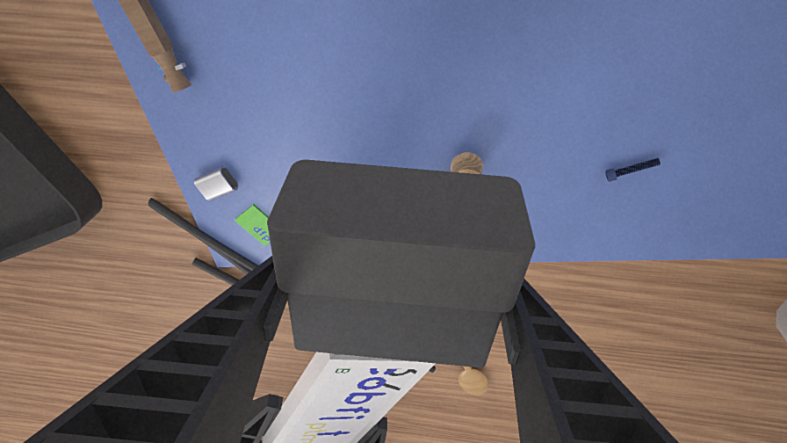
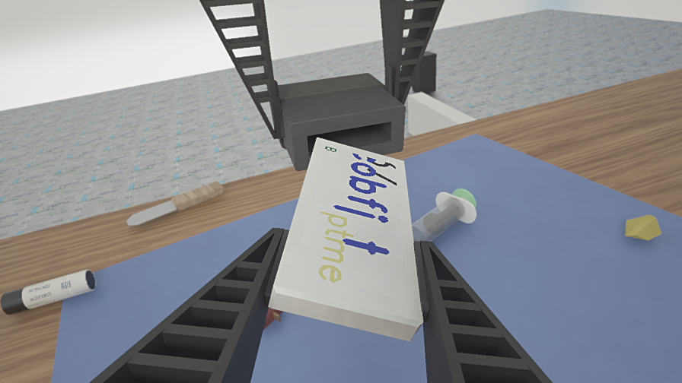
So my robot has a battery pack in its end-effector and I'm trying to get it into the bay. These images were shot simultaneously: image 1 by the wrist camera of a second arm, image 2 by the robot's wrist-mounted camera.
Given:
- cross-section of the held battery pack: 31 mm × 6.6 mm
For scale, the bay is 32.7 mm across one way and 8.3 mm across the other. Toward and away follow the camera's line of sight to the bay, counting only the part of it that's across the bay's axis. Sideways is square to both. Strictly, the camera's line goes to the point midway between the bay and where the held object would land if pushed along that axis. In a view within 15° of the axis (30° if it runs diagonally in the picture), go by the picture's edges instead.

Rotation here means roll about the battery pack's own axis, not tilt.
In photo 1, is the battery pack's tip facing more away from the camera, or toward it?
Toward
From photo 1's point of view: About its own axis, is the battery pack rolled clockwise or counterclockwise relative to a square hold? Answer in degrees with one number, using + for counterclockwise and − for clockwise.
12
